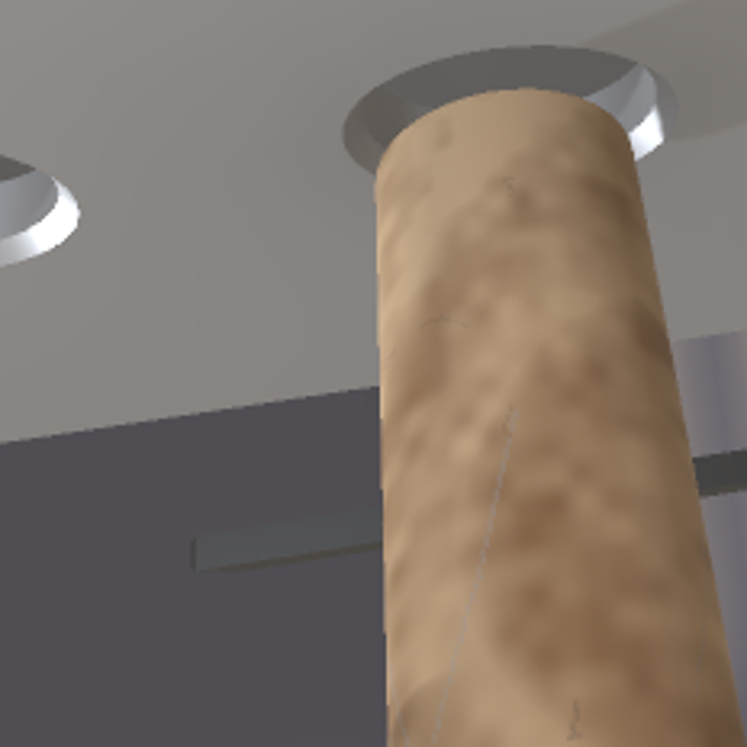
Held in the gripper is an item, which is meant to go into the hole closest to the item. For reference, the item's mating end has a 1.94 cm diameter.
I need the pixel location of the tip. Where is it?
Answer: (507, 174)
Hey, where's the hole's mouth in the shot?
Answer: (514, 127)
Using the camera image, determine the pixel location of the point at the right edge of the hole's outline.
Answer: (658, 114)
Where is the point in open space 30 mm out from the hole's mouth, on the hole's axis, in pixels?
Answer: (542, 558)
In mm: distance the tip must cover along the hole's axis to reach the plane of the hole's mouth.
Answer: 2.5 mm
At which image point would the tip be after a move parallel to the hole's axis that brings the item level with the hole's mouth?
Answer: (505, 144)
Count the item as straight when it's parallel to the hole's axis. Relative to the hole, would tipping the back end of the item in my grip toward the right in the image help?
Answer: No
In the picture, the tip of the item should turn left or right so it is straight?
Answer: right
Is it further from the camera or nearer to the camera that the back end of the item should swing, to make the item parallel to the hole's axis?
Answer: Further
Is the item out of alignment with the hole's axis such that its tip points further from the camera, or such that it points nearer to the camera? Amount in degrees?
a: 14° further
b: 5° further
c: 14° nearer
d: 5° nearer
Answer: a
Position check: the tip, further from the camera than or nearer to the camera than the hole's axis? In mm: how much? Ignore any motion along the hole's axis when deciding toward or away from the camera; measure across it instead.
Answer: 2.9 mm further
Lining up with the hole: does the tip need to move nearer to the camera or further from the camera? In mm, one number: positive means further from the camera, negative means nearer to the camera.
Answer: -2.9
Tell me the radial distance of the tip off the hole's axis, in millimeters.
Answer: 3.0
